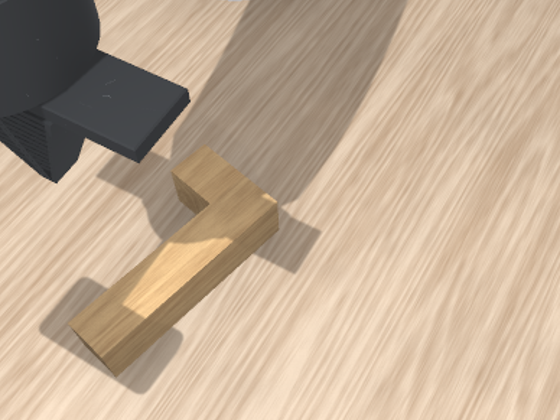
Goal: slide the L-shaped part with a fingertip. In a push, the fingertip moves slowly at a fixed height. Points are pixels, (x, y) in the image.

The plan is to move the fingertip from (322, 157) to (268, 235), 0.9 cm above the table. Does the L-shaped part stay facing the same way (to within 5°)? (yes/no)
no
